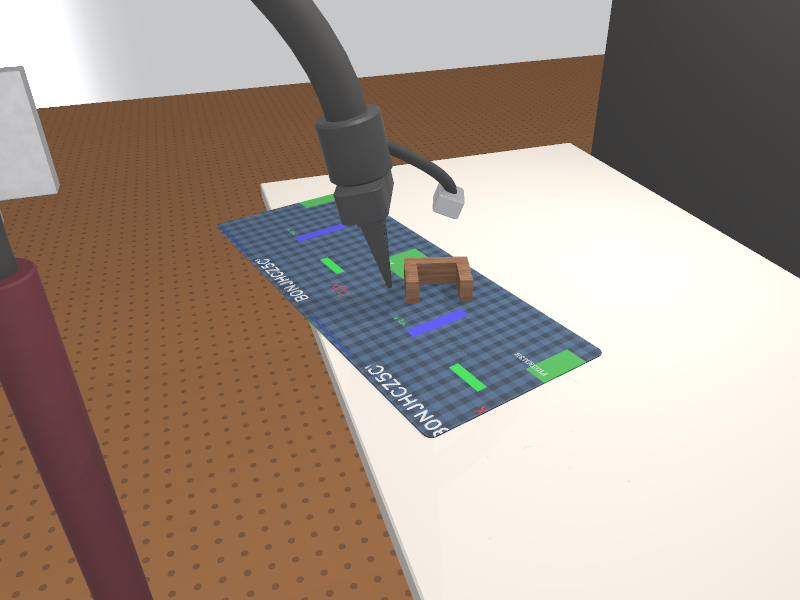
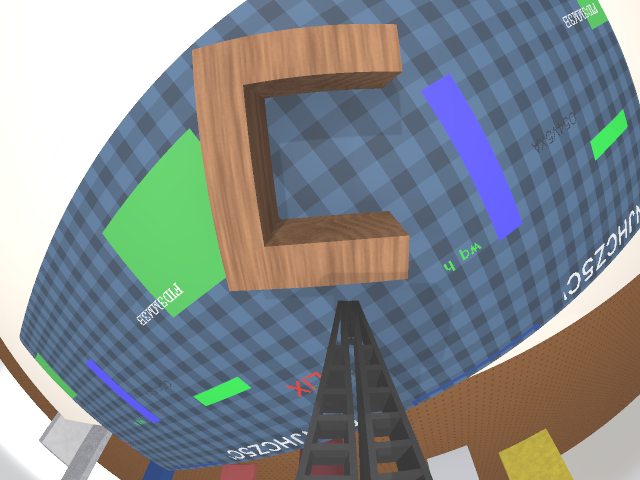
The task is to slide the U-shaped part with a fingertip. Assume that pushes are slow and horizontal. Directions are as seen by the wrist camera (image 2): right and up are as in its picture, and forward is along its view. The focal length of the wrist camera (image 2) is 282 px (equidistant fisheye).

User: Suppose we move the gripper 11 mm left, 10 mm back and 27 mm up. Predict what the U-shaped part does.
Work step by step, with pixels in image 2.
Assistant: The push goes from [347, 304] to [320, 238].
In image 2, it goes mostly up.
The center of mass is at [287, 160].
The push's line passes through the center of mass.
Pushing up, through the center of mass, slides it with almost no turn.
Answer: It slides along with almost no turn.
